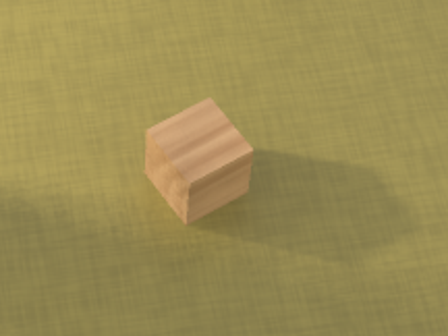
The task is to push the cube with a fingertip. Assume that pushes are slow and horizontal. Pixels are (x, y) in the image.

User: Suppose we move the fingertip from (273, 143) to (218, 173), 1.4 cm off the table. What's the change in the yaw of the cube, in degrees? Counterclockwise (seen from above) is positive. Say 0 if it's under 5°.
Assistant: -42
